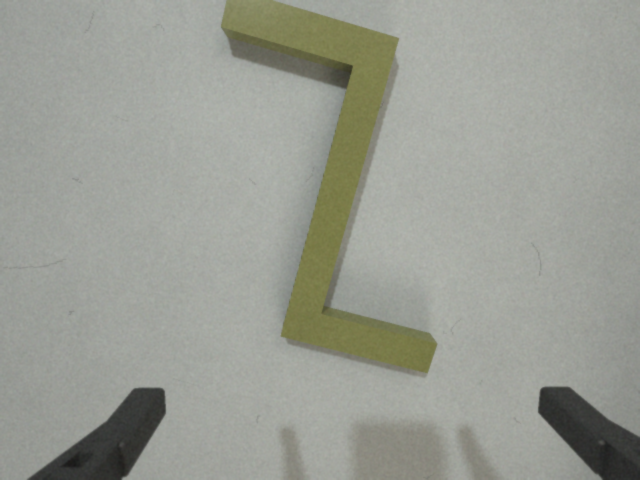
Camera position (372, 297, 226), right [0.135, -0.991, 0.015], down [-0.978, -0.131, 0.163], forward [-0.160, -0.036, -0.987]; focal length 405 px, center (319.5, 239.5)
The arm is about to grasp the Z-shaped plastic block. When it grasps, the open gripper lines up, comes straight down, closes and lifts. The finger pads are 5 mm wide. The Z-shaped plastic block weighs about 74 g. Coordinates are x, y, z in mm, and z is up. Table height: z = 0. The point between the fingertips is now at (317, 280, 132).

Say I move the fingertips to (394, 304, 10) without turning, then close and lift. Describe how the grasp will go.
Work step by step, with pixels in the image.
Open fingertips: (216, 127) and (397, 128)
Their height above the table: 10 mm
Way in: clear.
The fingers overlap it by 5 mm from their tips.
Width at the pads: 18 mm
Once gripped, the pads press on it about 5° from head-on.
Weight: about 74 g
Center of mass: (335, 195), 36 mm horizontally from the middle of where it's gripped
The pads can hold that.
Answer: It's held firmly, and lifts cleanly.
